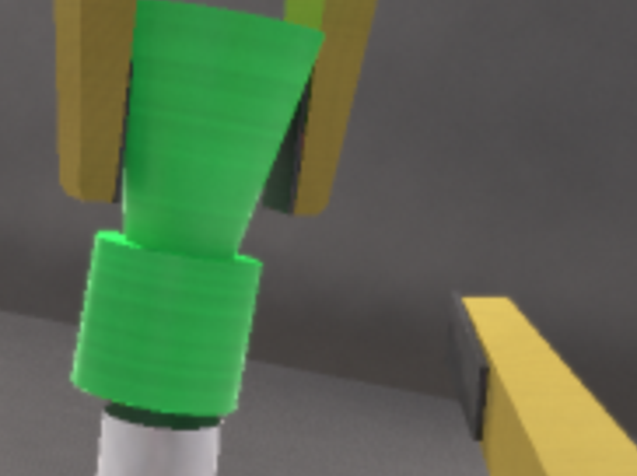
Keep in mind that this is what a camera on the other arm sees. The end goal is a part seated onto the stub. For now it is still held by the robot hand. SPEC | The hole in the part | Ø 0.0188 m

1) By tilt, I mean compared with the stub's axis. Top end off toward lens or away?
away

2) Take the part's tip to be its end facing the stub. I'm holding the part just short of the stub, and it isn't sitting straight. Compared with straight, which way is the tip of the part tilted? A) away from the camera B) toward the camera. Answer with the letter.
B

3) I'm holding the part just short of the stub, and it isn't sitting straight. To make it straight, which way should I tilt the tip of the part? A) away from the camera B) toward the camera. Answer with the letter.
A

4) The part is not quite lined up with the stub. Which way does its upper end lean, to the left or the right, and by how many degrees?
To the right, 4°

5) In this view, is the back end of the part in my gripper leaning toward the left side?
No

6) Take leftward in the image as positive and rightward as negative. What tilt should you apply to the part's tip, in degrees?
-4°

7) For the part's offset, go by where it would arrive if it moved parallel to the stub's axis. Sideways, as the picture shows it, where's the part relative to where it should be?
Too far left
